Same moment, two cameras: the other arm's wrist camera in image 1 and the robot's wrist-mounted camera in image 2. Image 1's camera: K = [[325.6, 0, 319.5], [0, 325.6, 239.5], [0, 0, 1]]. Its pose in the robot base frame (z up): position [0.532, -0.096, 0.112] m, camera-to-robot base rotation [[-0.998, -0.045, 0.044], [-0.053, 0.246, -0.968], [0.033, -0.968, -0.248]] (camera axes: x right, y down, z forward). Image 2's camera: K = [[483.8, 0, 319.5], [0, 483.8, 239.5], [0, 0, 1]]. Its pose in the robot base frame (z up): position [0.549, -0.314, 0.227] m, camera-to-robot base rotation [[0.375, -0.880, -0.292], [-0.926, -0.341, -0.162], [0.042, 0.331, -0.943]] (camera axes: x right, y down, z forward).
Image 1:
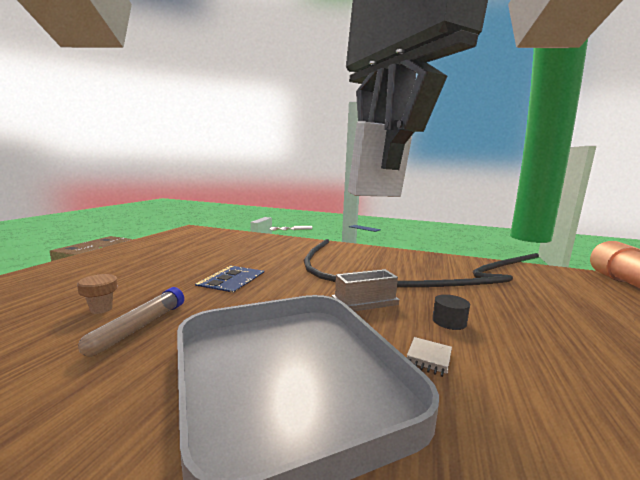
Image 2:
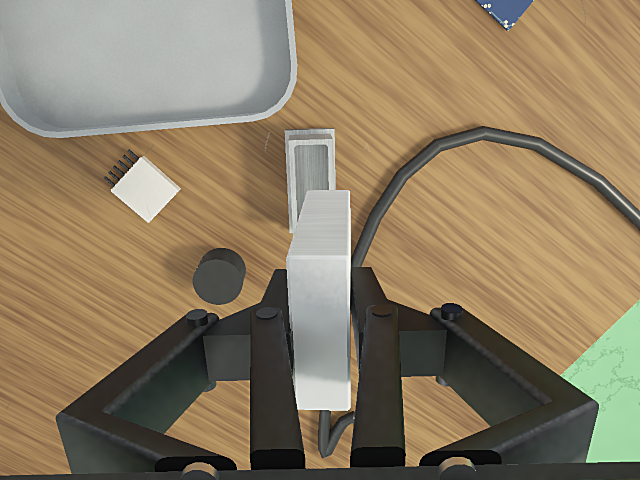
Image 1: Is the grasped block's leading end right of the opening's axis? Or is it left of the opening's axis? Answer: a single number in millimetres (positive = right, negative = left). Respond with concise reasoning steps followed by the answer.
Leading end at [374, 194], opening at [366, 275]
Gap along the axis ≈ 62.8 mm
Pushed straight in, it lands at [368, 273]
Its miss has a component of 1.6 px right
Scale that way ≈ 1.28 px/mm
Offset = 1.6 / 1.28 = 1.2 mm
Final answer: 1.2
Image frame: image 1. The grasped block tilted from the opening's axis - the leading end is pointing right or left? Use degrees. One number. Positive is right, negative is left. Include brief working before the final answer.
Leading end at [374, 194]
30 mm back along its center line: [381, 153]
If it were straight, that would be at [377, 153]
The difference has a component of 3.5 px right
At about 1.41 px/mm, that's 3.5 / 1.41 = 2.5 mm
Its back end leans asin(2.5 / 30) = 5° that way, so its leading end points left
Final answer: -5
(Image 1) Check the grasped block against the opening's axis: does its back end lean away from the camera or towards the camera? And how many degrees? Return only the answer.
4° towards
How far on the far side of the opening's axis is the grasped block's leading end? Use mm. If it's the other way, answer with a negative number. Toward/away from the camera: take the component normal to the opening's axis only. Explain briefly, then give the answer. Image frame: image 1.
Image 1: leading end at [374, 194], opening at [366, 275]
Image 2: leading end at [329, 250], opening at [312, 191]
Let g be the gap along the axis, d the offset away from image 1's camera, and s the offset to the right in image 1
s ≈ 1.2 mm
In image 1 it looks 60.6 mm out along the axis: 0.94 g + 0.34 d = 60.6
In image 2 it looks 3.2 mm across the axis (right is positive): 0.82 d - 0.57 s = 3.2
Solving: g = 62.8 mm, d = 4.7 mm
Final answer: 4.7
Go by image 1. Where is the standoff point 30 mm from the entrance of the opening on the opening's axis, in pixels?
[369, 238]
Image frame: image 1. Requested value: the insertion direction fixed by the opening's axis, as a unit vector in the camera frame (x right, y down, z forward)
[-0.03, 0.97, 0.25]
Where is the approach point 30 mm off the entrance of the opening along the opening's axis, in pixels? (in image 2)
[314, 211]
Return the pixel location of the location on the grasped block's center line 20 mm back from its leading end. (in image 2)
[326, 278]
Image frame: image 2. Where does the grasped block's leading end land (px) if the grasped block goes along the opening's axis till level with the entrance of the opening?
[320, 199]
